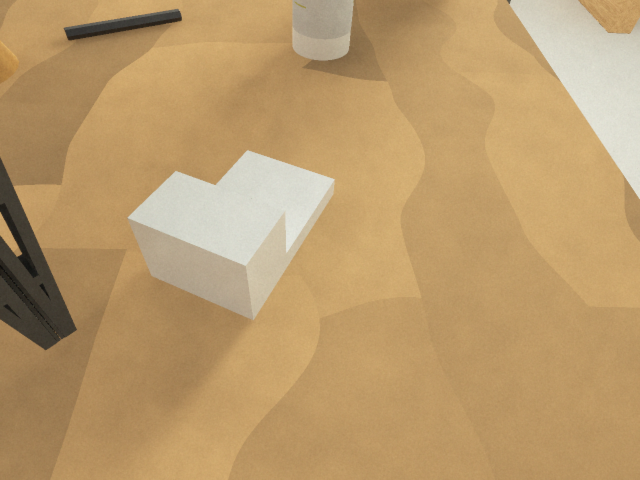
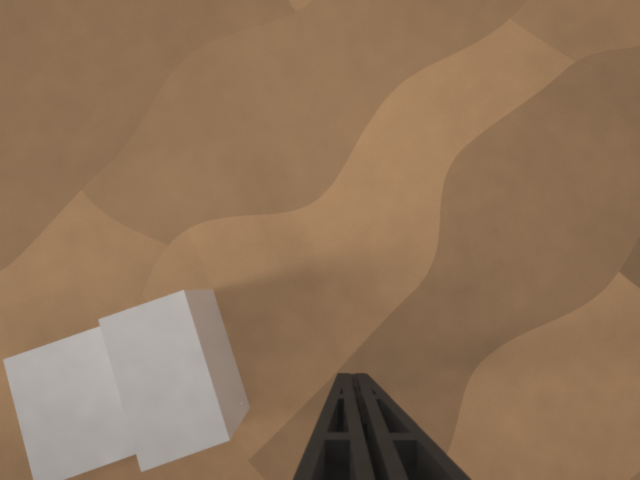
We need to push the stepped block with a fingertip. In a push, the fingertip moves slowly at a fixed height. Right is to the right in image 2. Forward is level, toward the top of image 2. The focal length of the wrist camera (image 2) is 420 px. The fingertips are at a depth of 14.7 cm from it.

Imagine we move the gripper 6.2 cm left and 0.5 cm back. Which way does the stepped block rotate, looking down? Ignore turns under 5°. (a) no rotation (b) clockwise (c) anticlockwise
b

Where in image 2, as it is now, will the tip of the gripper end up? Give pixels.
(176, 397)

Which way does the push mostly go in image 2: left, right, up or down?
left
